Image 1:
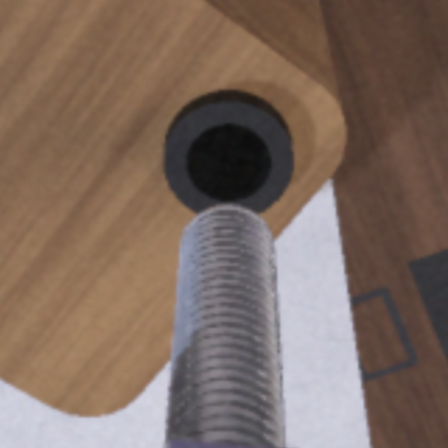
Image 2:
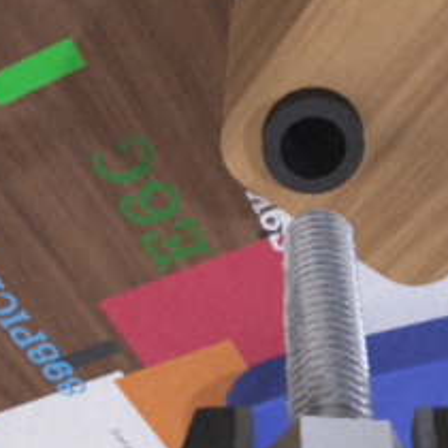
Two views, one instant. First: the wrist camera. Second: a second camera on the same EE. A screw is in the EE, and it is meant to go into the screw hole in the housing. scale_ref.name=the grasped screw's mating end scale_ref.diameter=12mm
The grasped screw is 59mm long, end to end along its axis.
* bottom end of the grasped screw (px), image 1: (227, 244)
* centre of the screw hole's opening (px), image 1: (228, 163)
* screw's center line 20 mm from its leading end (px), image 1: (226, 332)
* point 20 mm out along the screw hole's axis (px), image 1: (228, 229)
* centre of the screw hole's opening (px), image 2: (313, 148)
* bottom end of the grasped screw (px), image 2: (318, 237)
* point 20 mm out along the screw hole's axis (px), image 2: (316, 208)
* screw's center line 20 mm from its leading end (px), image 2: (323, 314)
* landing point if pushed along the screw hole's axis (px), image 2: (313, 155)
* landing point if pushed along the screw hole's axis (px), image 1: (227, 154)
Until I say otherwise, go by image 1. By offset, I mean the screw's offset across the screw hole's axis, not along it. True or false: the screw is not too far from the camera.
True
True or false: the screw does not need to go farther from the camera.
False
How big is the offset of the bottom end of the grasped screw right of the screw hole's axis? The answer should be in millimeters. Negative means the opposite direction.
-0.1
